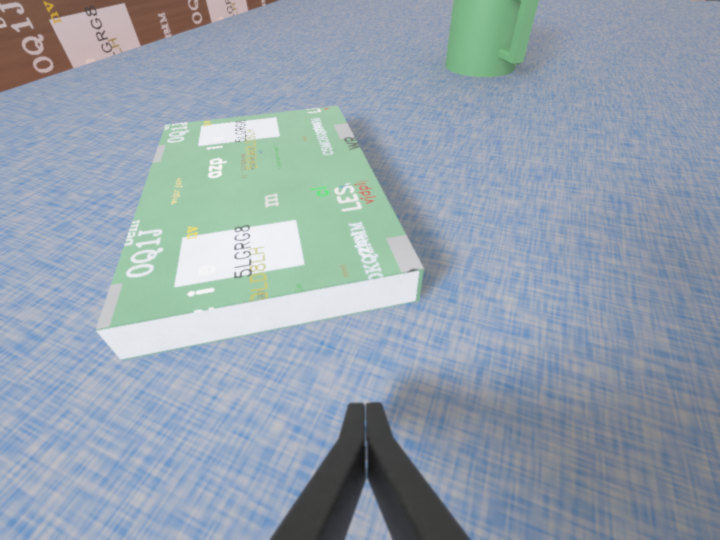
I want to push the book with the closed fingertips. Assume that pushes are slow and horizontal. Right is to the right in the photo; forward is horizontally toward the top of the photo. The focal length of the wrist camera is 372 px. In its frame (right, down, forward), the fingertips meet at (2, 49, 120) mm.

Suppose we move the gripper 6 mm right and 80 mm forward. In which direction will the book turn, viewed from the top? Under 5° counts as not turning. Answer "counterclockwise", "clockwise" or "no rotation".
counterclockwise

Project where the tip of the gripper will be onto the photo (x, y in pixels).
(375, 256)

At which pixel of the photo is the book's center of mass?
(263, 193)

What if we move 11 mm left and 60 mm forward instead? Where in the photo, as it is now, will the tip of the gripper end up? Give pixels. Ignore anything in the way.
(339, 286)

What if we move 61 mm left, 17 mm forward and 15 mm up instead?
(178, 354)

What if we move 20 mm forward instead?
(364, 366)

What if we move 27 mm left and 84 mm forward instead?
(308, 251)

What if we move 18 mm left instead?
(309, 423)

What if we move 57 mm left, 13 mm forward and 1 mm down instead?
(202, 389)
